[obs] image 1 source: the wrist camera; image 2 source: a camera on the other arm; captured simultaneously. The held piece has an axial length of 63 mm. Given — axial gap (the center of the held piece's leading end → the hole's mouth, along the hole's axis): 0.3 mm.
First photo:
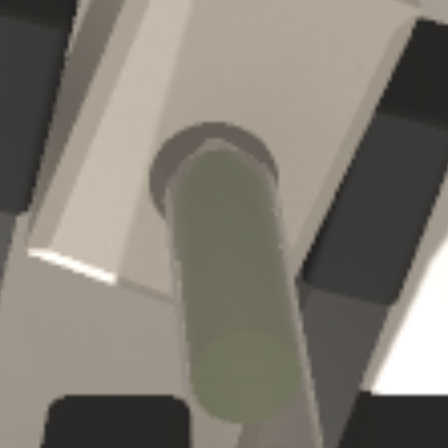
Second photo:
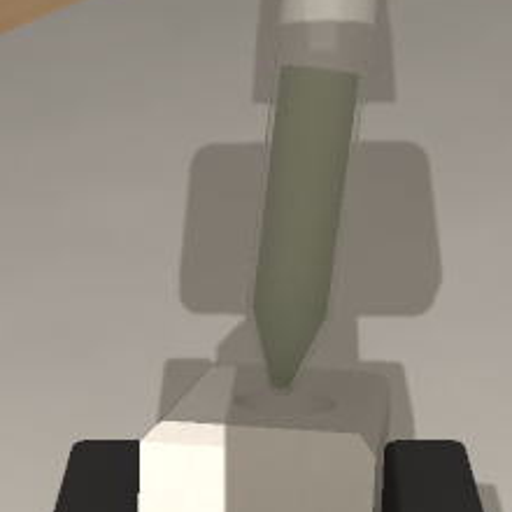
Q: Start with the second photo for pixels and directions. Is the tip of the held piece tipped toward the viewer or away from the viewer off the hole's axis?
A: Away

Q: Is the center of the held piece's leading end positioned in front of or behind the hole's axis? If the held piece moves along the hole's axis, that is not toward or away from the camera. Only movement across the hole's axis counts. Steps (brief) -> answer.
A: The second photo: tip at [278, 392], hole at [285, 401]
The first photo: tip at [215, 150], hole at [214, 182]
Let g be the gap along the axis, d the offset away from the second photo's camera, and s the offset to the right in the second photo
s ≈ -0.8 mm
In the second photo it looks 1.0 mm out along the axis: 0.97 g + 0.23 d = 1.0
In the first photo it looks -2.8 mm out along the axis: 0.41 g - 0.88 d + 0.23 s = -2.8
Solving: g = 0.3 mm, d = 3.1 mm
=> Behind

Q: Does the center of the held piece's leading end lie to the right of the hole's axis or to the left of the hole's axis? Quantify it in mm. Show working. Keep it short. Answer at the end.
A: Tip at [278, 392], hole at [285, 401]
Gap along the axis ≈ 0.3 mm
Pushed straight in, it lands at [278, 395]
Its miss has a component of 7.0 px to the left
Scale that way ≈ 9.08 px/mm
Offset = 7.0 / 9.08 = 0.8 mm
=> Left, 0.8 mm

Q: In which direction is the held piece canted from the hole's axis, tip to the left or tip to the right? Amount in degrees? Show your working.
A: Tip at [278, 392]
30 mm back along its center line: [314, 118]
If it were straight, that would be at [289, 115]
The difference has a component of 25.0 px to the right
At about 9.55 px/mm, that's 25.0 / 9.55 = 2.6 mm
Its back end leans asin(2.6 / 30) = 5° that way, so its tip points to the left
=> Left, 5 degrees
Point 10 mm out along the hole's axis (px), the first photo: [213, 232]
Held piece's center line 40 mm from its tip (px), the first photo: [251, 419]
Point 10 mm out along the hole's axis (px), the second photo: [289, 311]
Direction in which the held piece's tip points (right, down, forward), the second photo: [-0.12, 0.94, 0.31]
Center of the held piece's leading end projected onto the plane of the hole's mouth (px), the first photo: [215, 148]

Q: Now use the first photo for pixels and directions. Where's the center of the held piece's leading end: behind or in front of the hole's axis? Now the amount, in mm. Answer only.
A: In front, 3.2 mm

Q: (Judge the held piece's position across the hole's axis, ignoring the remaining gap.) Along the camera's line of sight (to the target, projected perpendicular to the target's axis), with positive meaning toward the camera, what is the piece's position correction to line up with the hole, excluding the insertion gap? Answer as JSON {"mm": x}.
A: {"mm": -3.2}
